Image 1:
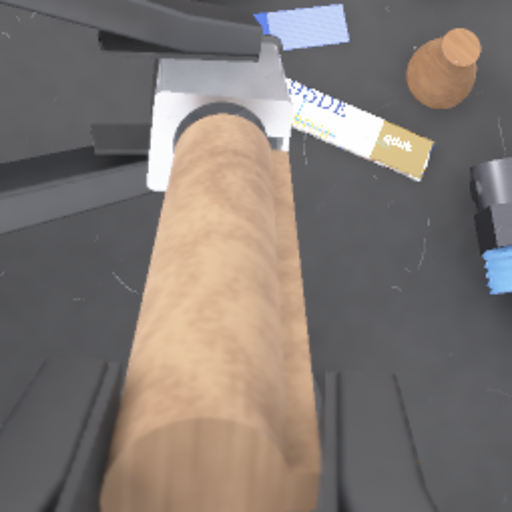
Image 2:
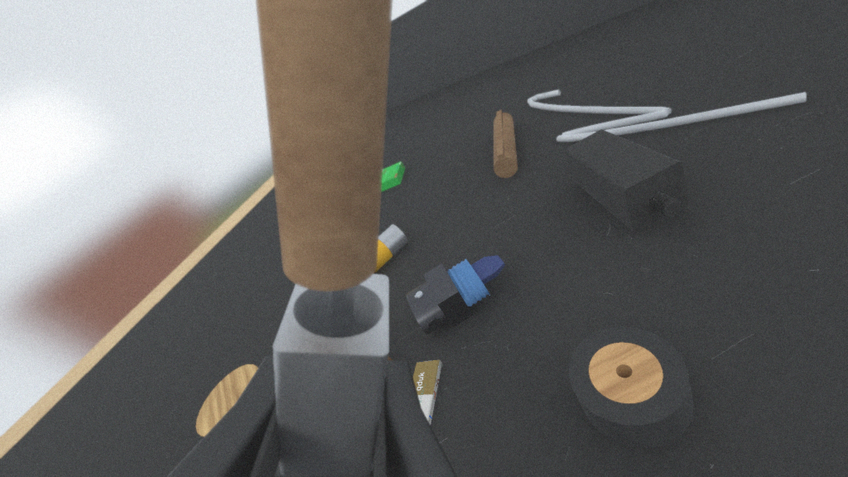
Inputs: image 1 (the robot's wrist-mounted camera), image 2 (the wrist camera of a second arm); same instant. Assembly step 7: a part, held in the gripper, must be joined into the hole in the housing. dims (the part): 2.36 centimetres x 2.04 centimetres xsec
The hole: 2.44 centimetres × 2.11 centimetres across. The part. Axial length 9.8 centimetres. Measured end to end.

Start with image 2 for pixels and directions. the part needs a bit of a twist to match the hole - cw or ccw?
cw
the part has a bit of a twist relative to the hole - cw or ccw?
ccw
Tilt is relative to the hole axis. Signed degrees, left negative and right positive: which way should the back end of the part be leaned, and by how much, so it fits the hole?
+2°
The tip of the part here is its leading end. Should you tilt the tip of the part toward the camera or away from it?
toward
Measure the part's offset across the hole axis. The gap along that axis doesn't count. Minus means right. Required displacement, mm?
-2.3 mm
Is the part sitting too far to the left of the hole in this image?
Yes
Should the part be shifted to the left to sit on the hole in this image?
No
